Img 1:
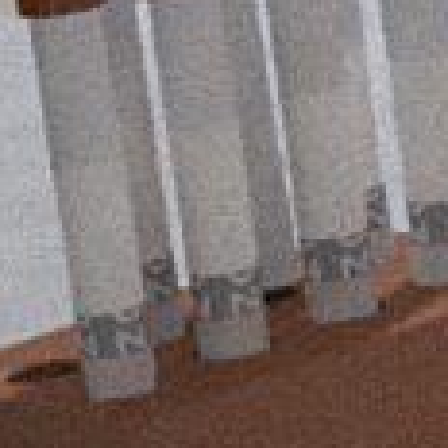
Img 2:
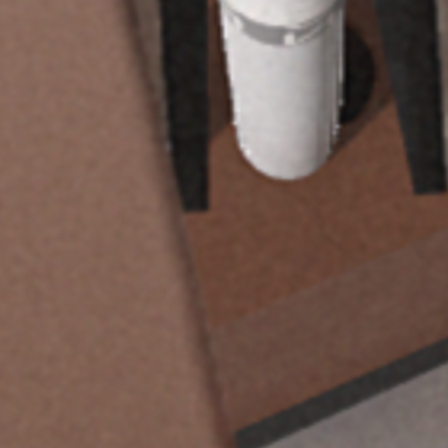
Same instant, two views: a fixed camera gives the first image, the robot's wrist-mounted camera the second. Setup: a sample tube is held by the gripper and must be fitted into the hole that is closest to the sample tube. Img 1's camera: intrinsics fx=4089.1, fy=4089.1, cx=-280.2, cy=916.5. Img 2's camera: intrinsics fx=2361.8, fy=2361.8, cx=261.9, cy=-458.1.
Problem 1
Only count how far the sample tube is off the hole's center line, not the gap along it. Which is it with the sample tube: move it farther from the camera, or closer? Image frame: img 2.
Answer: Move it farther from the camera, 5.1 mm.

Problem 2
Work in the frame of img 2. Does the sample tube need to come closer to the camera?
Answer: No.

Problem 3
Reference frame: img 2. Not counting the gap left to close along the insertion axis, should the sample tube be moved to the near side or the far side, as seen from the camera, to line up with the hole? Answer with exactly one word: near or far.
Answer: far

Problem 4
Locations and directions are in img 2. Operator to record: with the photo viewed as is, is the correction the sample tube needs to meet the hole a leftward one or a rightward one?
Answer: Rightward

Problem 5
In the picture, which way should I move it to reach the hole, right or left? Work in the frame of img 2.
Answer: right

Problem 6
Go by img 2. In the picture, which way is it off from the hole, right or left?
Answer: left

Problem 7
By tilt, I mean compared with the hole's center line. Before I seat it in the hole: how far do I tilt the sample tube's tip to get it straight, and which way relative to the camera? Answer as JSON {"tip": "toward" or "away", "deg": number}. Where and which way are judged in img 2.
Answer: {"tip": "toward", "deg": 3.0}
